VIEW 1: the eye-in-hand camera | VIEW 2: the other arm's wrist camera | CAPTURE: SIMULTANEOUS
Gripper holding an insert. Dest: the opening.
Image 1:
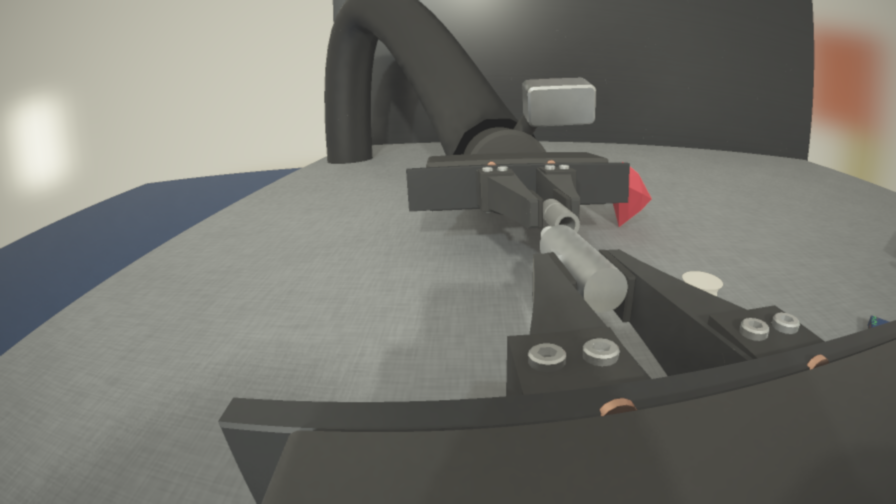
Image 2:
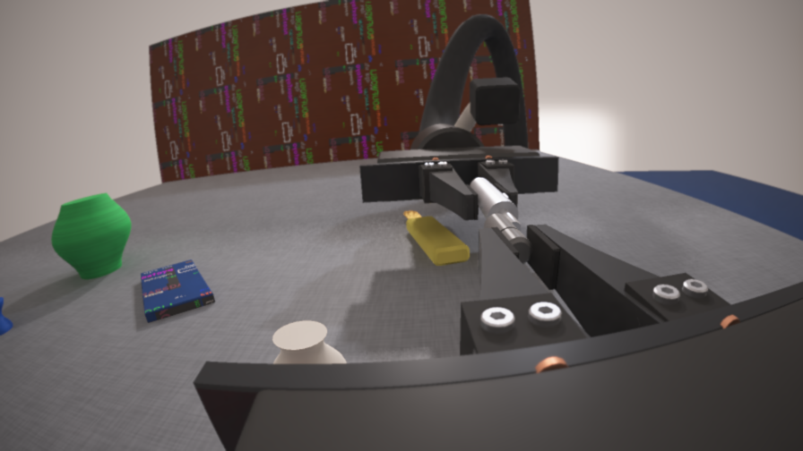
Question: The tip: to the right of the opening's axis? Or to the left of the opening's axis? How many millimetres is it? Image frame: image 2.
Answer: Right, 8 mm
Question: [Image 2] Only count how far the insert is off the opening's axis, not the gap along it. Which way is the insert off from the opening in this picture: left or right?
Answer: right
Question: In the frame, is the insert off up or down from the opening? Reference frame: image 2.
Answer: down
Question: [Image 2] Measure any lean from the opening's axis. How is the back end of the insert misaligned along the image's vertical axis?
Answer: Tilted up
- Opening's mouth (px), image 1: (567,225)
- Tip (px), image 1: (548,234)
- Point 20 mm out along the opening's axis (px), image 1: (584,241)
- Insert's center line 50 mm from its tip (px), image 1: (597,281)
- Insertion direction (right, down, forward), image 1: [-0.02, -0.32, 0.95]
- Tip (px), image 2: (514,229)
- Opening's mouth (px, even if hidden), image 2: (496,226)
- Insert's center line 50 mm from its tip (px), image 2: (482,191)
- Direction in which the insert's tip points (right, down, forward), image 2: [0.03, 0.36, -0.93]
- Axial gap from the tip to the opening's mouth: 2 mm
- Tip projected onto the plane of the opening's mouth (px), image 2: (516,231)
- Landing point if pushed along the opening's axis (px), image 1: (547,232)
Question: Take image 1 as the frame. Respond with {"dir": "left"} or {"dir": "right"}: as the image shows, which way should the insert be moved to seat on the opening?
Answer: {"dir": "right"}
